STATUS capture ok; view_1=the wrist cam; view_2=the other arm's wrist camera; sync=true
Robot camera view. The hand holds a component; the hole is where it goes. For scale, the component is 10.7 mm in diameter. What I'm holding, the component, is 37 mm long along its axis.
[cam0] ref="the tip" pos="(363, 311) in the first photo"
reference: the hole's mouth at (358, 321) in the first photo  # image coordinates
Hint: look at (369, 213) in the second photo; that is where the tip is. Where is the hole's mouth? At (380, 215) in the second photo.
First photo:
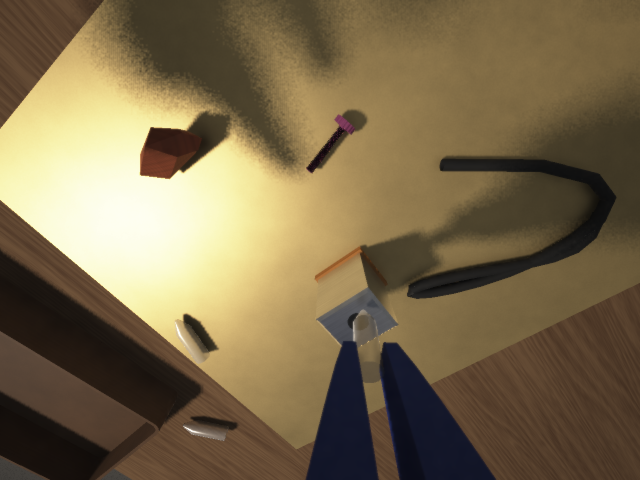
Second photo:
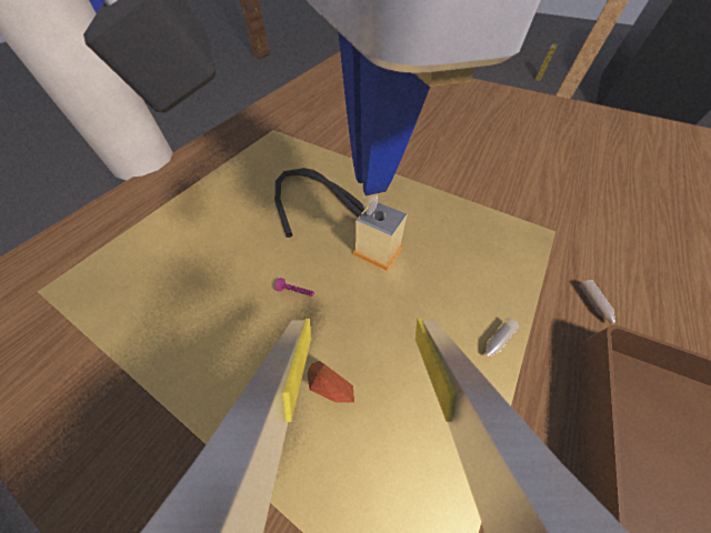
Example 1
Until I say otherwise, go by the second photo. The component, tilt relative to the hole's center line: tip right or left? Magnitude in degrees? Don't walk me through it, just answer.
Left, 1°
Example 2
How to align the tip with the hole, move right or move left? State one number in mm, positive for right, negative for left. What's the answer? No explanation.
9.0
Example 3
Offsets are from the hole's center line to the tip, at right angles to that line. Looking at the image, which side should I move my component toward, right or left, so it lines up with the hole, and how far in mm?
Right, 9.0 mm
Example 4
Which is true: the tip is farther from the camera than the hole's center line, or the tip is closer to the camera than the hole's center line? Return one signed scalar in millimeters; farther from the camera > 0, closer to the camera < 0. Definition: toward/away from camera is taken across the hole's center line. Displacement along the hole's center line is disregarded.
-3.0
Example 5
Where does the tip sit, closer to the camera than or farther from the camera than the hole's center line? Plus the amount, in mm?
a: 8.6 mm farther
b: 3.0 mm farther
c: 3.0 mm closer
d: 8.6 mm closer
c
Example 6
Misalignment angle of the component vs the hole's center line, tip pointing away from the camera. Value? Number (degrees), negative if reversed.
3
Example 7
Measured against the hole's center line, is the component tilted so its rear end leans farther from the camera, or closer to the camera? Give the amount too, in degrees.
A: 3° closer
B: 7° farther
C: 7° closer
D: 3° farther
A
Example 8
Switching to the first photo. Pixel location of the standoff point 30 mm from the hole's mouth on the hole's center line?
(365, 367)
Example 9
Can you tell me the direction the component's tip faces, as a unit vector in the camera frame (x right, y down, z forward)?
[0.07, -0.36, 0.93]
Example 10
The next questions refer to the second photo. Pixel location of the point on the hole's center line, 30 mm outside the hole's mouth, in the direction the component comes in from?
(383, 186)
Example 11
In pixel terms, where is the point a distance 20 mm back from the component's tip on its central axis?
(370, 195)
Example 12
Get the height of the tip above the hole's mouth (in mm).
4.4 mm
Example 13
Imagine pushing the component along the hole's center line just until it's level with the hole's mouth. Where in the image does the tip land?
(368, 217)
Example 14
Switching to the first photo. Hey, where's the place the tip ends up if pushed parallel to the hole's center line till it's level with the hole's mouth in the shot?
(362, 306)
